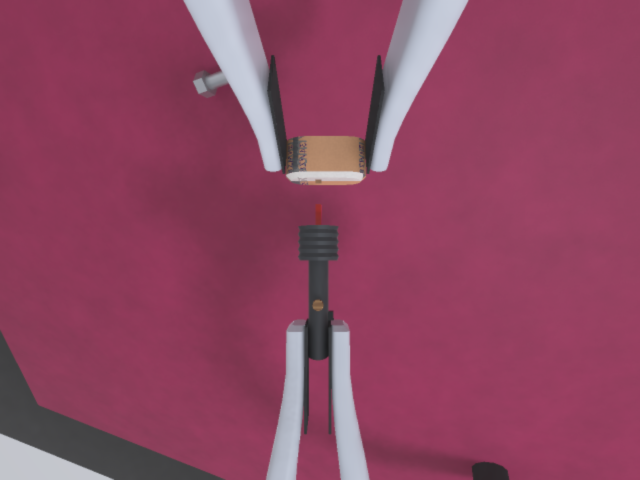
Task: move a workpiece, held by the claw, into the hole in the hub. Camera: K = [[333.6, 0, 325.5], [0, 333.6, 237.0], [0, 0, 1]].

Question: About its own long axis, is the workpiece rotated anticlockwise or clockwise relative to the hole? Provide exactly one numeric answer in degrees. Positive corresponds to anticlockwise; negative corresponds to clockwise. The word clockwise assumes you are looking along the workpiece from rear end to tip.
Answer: 0
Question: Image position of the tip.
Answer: [318, 205]
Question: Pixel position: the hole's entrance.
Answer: [318, 181]
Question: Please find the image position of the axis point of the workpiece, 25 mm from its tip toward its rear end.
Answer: [318, 265]
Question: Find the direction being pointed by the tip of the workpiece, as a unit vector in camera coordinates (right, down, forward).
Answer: [0.00, -1.00, 0.05]
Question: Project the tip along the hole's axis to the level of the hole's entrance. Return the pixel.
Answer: [318, 181]
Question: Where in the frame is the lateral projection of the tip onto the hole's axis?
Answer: [318, 205]
